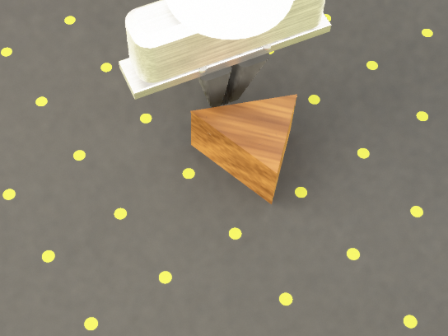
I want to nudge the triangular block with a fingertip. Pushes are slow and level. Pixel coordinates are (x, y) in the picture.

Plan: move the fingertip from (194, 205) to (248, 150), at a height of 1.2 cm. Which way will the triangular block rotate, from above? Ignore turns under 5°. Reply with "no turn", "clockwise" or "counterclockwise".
no turn
